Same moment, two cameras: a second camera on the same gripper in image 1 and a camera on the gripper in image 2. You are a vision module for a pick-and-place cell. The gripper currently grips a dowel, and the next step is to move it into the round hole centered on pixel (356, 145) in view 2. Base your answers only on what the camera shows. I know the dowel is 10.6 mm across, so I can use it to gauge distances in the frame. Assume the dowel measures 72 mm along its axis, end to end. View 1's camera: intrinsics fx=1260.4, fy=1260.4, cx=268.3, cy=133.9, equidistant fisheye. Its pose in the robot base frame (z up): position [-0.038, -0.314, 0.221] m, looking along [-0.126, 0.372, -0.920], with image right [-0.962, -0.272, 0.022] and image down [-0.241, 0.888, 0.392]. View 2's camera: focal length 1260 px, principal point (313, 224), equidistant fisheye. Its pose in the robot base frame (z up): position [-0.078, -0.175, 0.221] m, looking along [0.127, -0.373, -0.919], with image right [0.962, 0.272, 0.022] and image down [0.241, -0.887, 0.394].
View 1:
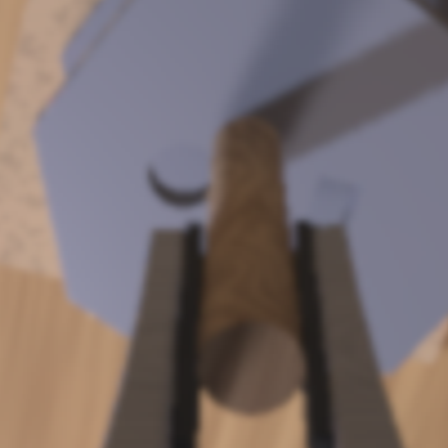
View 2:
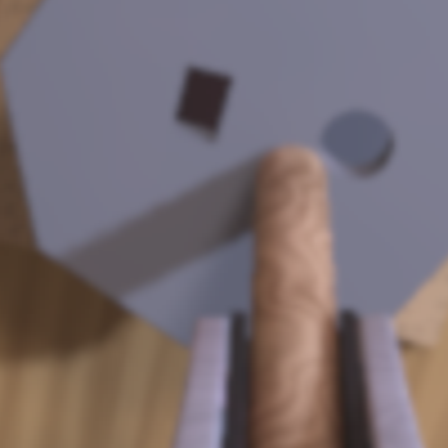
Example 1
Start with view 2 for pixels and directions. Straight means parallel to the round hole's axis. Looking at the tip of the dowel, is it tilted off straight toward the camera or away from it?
Toward
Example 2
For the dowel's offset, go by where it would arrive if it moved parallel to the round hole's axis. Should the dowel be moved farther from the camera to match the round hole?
No
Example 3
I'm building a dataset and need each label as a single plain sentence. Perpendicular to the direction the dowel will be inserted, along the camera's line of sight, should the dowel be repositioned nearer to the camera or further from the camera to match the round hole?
It should be repositioned nearer to the camera.
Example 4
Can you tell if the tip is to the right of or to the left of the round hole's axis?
left
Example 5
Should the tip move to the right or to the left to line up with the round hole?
right
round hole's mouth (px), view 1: (183, 176)
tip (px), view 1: (247, 149)
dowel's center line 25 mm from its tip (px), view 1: (248, 205)
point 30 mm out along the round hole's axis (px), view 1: (175, 271)
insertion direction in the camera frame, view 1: [-0.02, -0.39, 0.92]
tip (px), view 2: (290, 177)
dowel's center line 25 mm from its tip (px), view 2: (292, 264)
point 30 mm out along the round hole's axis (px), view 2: (369, 224)
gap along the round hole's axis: 1 mm
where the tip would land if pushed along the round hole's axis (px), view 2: (290, 175)
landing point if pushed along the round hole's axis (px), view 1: (247, 147)
